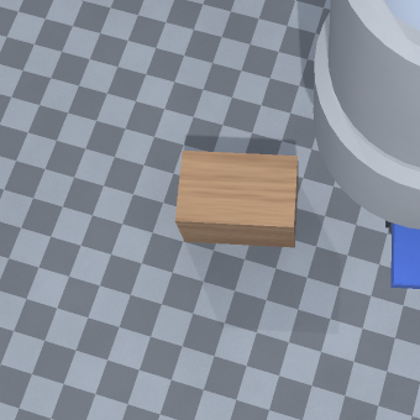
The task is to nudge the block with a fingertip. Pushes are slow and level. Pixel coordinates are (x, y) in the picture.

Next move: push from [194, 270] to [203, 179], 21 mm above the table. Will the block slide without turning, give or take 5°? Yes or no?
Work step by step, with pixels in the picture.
In the picture, it goes mostly up.
The center of mass is at [239, 200].
The push's line passes left of the center of mass.
Pushing up, left of the center of mass, turns it clockwise.
Answer: No
